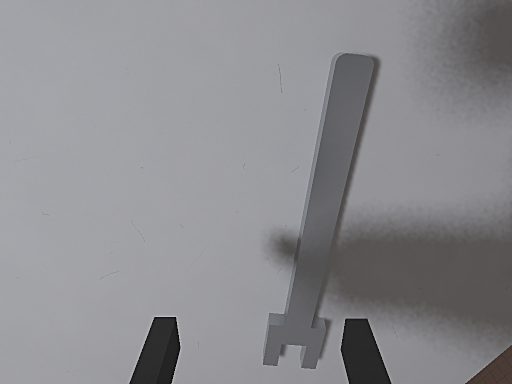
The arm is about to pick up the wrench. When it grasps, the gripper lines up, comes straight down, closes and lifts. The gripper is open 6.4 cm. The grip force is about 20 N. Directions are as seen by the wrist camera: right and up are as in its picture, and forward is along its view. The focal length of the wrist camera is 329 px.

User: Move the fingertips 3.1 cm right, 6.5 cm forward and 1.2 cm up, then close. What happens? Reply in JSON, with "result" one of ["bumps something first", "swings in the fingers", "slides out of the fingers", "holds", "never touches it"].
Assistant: {"result": "never touches it"}

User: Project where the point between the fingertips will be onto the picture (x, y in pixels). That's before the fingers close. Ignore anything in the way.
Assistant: (312, 265)

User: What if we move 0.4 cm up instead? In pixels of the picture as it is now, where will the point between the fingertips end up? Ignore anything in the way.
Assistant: (260, 323)

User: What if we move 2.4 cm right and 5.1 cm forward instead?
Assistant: (302, 292)

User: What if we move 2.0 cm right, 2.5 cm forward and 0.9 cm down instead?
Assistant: (303, 328)

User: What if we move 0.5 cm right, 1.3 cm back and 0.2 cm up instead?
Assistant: (275, 342)

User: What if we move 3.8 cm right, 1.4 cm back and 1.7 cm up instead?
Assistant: (369, 301)

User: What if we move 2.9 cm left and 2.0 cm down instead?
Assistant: (186, 383)

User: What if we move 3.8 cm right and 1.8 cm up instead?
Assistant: (358, 286)
